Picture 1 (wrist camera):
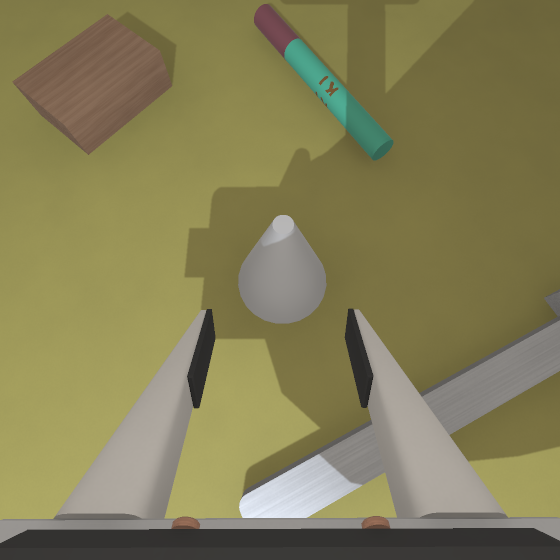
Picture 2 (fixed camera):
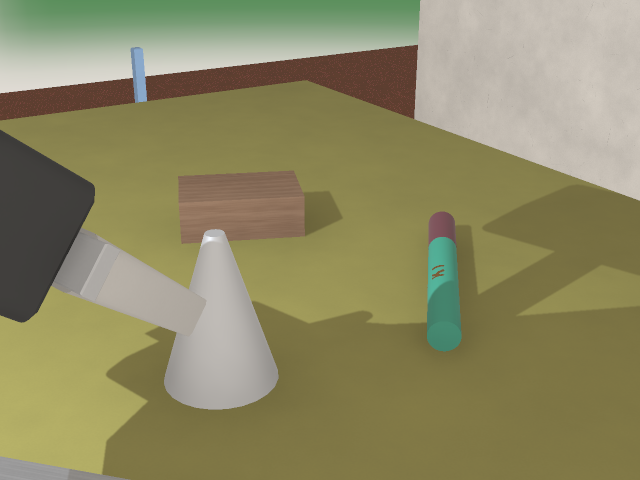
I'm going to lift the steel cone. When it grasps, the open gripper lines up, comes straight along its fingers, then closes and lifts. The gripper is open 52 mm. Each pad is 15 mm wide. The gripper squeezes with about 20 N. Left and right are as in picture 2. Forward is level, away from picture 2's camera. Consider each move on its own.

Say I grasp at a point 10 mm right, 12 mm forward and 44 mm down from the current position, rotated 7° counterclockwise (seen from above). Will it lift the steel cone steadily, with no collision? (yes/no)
no

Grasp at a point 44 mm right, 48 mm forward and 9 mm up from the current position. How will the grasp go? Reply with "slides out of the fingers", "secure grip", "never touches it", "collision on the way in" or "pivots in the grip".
never touches it
